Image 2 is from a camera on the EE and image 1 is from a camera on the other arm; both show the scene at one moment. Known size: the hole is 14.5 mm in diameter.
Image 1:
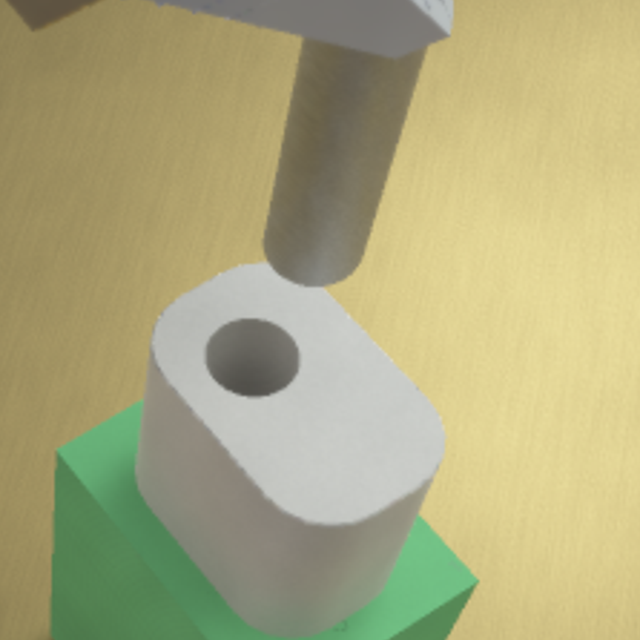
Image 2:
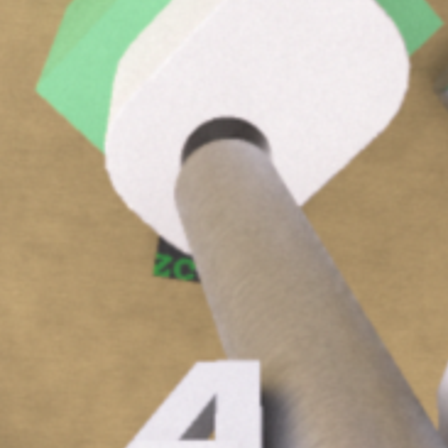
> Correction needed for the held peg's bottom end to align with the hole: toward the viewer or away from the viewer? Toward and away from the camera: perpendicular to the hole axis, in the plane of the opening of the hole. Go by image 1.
toward
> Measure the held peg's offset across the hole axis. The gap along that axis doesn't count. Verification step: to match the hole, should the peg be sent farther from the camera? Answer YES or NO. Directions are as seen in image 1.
NO
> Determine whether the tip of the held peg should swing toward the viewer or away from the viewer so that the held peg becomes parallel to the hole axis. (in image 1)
toward
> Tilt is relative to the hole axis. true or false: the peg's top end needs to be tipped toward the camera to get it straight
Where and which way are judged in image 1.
false
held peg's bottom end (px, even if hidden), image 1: (312, 246)
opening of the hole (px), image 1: (252, 357)
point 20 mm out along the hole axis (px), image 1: (269, 278)
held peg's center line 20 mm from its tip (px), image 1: (334, 163)
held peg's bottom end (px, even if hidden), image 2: (226, 190)
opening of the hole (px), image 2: (226, 163)
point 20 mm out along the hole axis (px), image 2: (234, 209)
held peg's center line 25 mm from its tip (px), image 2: (262, 267)
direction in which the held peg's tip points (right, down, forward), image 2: [-0.18, -0.53, 0.83]
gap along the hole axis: 26.4 mm
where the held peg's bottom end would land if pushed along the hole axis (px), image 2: (216, 131)
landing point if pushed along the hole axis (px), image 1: (286, 353)
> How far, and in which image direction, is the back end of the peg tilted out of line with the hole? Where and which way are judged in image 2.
6° to the right
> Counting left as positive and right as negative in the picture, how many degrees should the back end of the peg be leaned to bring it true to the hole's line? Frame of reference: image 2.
6°
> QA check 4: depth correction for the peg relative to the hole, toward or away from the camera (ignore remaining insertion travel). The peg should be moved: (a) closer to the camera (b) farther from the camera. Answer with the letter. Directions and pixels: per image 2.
b
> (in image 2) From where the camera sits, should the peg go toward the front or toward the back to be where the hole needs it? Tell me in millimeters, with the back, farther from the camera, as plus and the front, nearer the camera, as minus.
+5.1 mm
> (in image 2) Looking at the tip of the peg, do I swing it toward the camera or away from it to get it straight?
Away
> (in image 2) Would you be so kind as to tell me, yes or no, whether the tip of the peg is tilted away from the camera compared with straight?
No
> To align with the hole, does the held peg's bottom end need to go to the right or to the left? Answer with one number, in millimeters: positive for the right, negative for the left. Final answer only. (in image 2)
0.7
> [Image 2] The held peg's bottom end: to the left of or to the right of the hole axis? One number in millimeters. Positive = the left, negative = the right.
0.7
